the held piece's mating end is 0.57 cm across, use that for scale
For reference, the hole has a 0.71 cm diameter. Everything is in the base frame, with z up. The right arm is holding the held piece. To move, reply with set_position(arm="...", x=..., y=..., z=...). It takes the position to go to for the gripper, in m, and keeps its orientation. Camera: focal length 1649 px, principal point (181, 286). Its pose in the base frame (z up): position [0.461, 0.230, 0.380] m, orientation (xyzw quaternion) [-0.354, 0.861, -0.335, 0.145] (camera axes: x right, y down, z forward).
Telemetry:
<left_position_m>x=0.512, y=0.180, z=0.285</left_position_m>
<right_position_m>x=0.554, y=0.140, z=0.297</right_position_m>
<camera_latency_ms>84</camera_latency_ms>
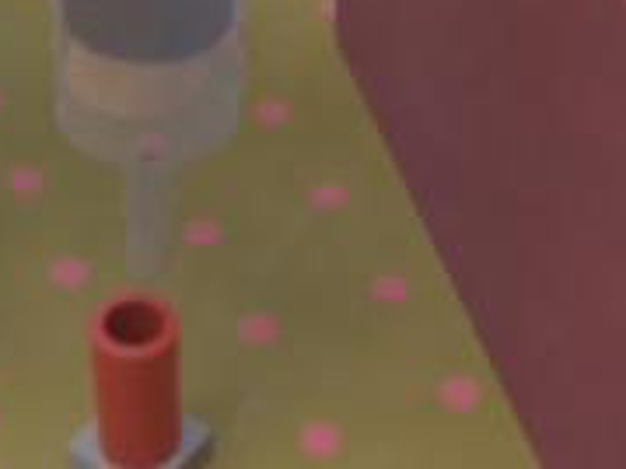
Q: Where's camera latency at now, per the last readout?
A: 84 ms

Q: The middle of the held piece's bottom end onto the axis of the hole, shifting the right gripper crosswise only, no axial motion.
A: set_position(arm="right", x=0.552, y=0.144, z=0.297)

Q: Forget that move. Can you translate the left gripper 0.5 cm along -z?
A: set_position(arm="left", x=0.512, y=0.180, z=0.280)
